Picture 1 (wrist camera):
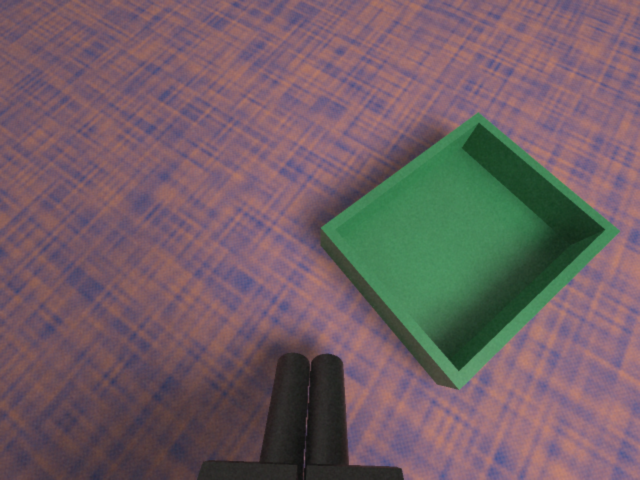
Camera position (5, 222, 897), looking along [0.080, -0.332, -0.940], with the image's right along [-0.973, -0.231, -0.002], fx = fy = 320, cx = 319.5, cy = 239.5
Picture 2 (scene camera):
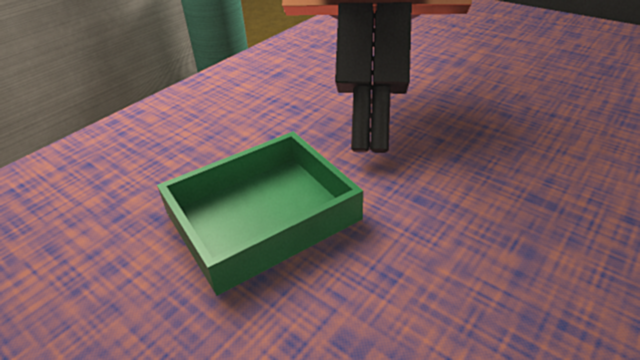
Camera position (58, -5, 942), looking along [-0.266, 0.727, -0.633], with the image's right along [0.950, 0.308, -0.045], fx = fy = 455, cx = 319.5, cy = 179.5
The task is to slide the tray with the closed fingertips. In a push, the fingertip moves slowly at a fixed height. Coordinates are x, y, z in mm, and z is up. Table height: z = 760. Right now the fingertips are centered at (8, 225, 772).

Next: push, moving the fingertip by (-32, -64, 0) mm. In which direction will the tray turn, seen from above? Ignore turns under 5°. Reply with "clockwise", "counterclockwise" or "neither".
clockwise

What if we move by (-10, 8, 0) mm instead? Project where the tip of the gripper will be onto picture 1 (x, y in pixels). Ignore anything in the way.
(333, 392)

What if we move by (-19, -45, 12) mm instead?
(387, 250)
